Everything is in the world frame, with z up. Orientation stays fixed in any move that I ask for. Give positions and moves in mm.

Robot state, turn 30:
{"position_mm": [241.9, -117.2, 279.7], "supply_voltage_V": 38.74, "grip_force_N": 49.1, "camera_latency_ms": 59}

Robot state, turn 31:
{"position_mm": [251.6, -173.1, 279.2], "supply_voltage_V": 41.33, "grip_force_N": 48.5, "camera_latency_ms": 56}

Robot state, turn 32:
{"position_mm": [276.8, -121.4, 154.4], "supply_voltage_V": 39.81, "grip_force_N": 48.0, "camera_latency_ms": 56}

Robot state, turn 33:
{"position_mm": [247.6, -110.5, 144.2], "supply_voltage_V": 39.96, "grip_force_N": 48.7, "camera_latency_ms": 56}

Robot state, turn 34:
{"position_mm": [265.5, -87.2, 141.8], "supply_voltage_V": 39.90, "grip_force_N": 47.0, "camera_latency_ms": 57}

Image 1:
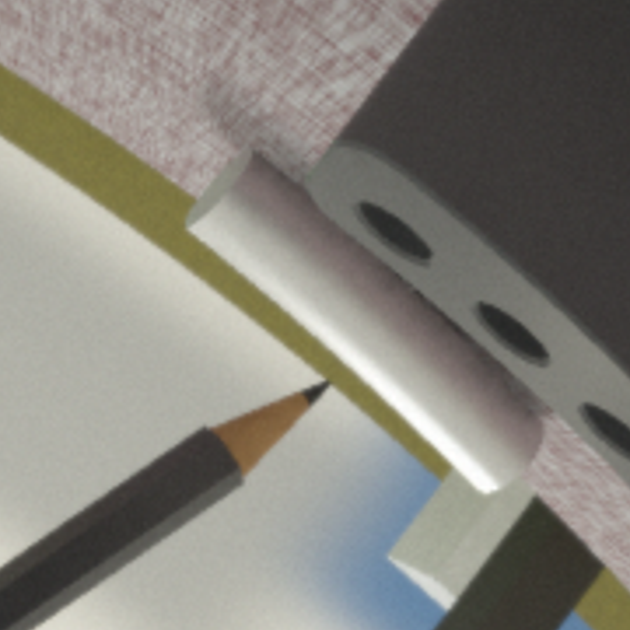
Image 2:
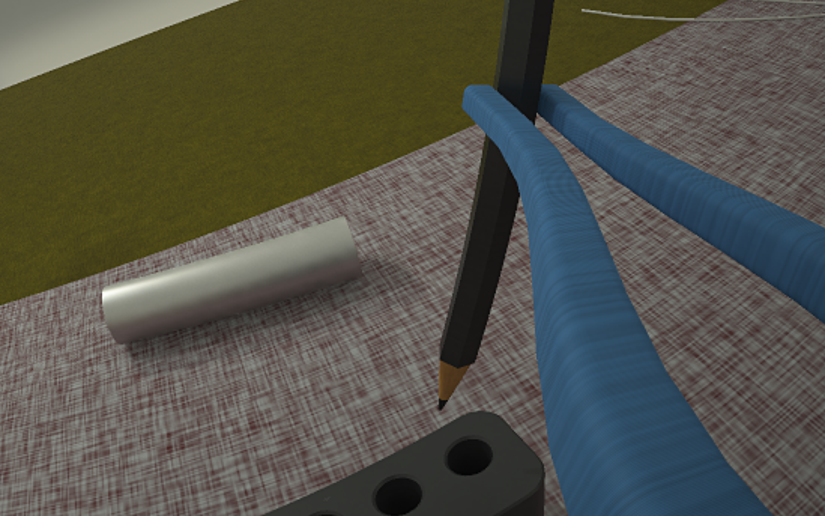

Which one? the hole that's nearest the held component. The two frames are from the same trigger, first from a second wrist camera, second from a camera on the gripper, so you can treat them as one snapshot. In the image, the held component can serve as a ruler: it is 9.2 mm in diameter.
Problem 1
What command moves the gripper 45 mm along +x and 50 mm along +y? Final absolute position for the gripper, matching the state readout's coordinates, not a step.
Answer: [310.5, -37.2, 141.8]
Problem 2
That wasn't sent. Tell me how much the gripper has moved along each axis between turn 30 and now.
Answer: [23.6, 30.0, -137.9]
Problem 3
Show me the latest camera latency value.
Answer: 57 ms
